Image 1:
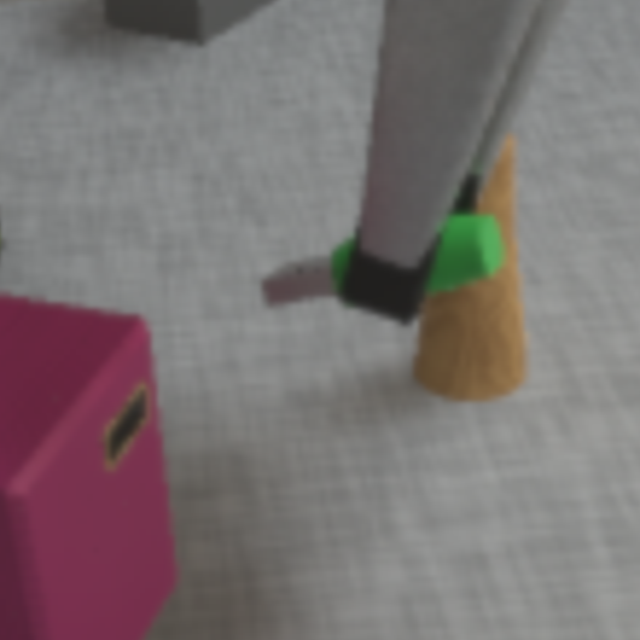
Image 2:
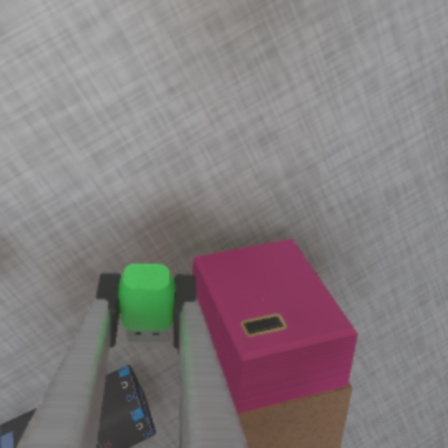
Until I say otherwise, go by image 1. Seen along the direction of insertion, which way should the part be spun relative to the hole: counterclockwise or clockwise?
It should be spun counterclockwise.
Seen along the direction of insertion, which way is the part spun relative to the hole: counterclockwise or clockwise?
It's spun clockwise.
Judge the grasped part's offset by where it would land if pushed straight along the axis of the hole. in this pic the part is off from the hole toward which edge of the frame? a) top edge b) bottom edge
a
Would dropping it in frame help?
Yes
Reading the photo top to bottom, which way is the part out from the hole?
Toward the top
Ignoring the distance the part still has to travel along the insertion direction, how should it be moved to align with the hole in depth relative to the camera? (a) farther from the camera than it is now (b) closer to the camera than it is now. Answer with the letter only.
b
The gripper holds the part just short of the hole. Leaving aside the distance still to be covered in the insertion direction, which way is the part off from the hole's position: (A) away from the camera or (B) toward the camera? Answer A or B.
A
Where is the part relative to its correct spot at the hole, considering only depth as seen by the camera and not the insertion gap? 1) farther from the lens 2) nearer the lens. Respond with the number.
1
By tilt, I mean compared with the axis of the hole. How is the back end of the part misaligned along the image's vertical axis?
Tilted up
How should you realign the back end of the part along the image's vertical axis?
Tilt it down
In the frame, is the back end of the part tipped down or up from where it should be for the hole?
up
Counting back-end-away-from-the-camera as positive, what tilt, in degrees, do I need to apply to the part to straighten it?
6 degrees
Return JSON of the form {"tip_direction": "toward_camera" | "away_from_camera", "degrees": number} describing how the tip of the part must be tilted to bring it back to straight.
{"tip_direction": "toward_camera", "degrees": 6}
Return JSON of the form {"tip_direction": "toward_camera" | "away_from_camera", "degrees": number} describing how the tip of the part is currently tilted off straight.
{"tip_direction": "away_from_camera", "degrees": 6}
